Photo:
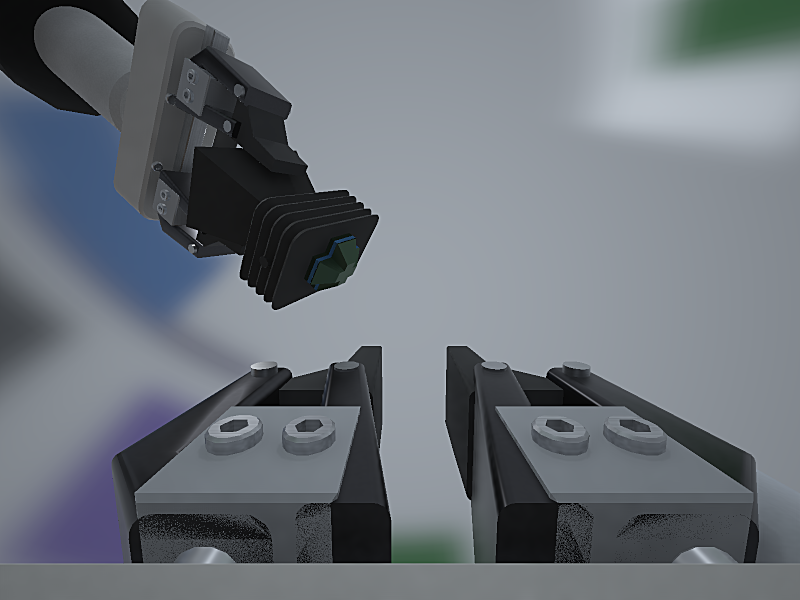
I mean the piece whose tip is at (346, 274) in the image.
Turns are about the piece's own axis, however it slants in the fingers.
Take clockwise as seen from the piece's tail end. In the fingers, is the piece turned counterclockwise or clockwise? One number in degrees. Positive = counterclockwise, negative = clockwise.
-9
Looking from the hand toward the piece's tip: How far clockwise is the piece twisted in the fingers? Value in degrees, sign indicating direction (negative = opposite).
+9
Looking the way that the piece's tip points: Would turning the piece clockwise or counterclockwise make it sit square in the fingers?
counterclockwise
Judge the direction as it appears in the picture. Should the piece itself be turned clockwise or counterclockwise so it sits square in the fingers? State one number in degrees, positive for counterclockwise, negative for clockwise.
-9
